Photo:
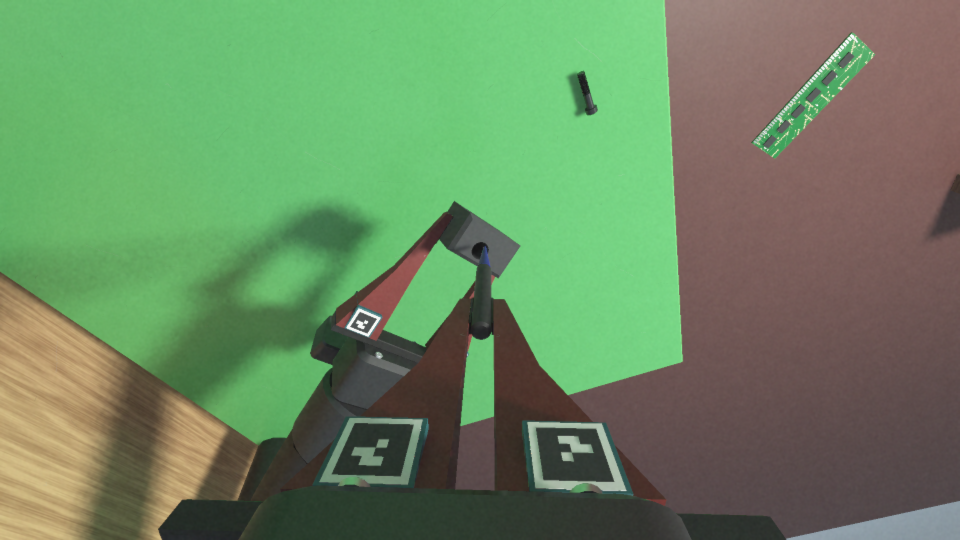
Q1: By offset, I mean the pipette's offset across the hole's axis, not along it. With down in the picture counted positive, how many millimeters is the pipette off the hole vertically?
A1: -4.9 mm
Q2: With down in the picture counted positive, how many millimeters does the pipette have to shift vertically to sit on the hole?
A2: 4.9 mm
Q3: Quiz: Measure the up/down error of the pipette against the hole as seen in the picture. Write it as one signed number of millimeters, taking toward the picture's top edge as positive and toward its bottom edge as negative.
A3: +4.9 mm
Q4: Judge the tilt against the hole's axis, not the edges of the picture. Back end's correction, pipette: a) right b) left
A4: a
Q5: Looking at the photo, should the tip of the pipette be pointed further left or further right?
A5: It should be pointed further left.
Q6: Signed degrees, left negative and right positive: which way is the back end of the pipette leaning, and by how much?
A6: -21°
